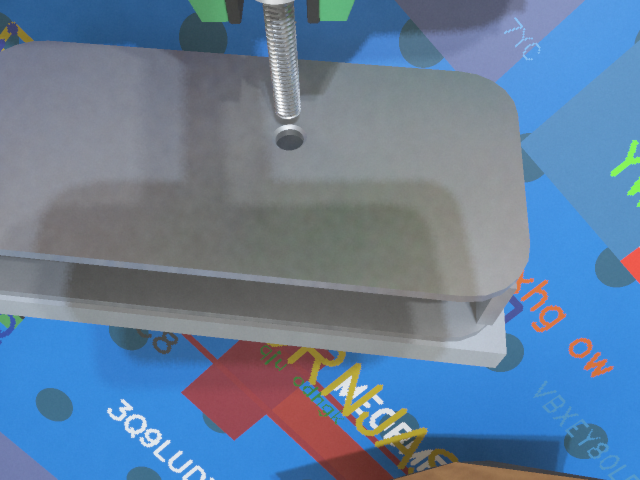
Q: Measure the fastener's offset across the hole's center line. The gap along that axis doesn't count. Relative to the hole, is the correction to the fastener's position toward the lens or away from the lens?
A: Toward the lens
